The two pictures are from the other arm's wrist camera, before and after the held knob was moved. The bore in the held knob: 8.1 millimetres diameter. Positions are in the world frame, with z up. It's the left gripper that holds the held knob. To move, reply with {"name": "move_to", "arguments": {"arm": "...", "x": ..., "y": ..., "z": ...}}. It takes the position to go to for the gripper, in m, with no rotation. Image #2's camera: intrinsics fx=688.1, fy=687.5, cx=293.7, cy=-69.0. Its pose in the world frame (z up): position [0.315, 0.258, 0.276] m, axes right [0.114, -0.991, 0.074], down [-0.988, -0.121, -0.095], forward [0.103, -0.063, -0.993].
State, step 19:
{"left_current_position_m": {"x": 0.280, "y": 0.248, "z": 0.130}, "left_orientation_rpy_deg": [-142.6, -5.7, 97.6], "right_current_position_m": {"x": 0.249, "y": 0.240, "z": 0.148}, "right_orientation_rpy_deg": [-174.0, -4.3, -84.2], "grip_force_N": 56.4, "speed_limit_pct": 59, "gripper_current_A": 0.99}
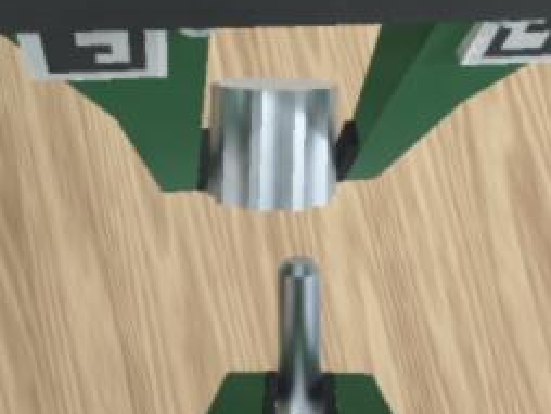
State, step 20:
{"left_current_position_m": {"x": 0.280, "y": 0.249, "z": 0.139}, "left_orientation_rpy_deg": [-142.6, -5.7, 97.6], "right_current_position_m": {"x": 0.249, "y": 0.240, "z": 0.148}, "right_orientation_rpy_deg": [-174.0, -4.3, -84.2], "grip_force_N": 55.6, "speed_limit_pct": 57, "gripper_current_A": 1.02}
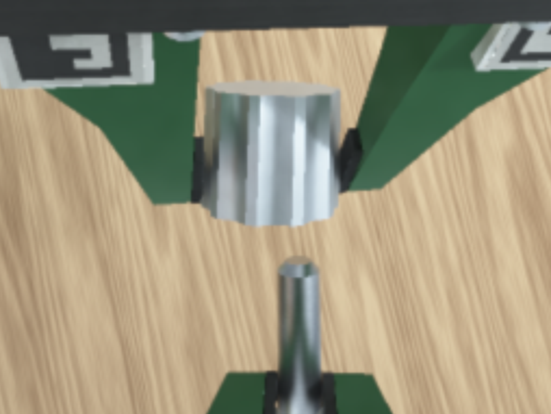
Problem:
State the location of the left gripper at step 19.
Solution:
{"x": 0.280, "y": 0.248, "z": 0.130}
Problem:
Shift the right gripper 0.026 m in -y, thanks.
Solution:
{"name": "move_to", "arguments": {"arm": "right", "x": 0.249, "y": 0.214, "z": 0.148}}
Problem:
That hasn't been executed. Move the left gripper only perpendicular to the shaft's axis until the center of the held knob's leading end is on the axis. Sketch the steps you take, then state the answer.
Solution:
Now at {"x": 0.280, "y": 0.249, "z": 0.139}
Move by {"x": 0.001, "y": -0.005, "z": 0.006}
x: 0.280 + 0.001 = 0.281
y: 0.249 - 0.005 = 0.244
z: 0.139 + 0.006 = 0.145
Answer: {"name": "move_to", "arguments": {"arm": "left", "x": 0.281, "y": 0.244, "z": 0.145}}
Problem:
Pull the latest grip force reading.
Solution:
55.6 N
